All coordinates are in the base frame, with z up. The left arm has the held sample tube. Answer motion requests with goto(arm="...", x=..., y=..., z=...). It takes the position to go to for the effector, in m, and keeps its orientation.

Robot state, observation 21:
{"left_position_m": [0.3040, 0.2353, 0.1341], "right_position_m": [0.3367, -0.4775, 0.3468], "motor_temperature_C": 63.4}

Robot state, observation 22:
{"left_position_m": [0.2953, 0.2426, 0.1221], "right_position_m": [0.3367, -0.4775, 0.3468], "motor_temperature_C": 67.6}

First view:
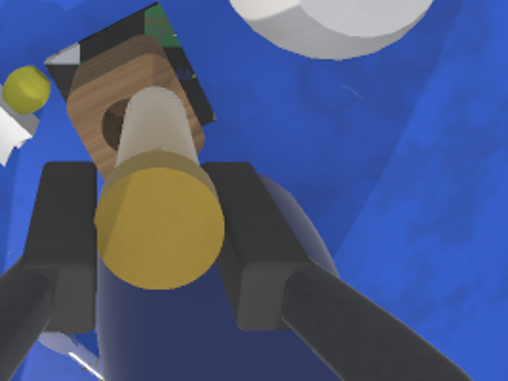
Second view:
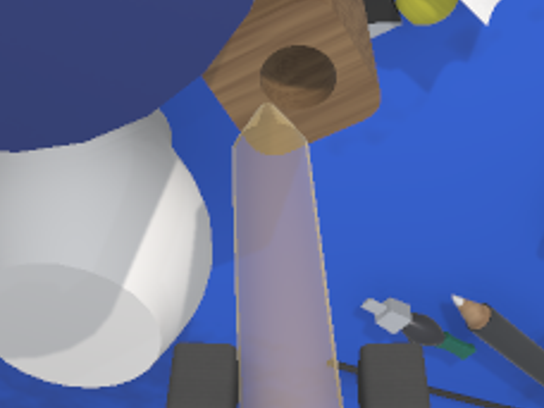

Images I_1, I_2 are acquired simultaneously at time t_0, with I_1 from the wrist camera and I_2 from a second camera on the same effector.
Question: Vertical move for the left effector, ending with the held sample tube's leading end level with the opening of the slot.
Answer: goto(arm="left", x=0.2953, y=0.2426, z=0.1198)
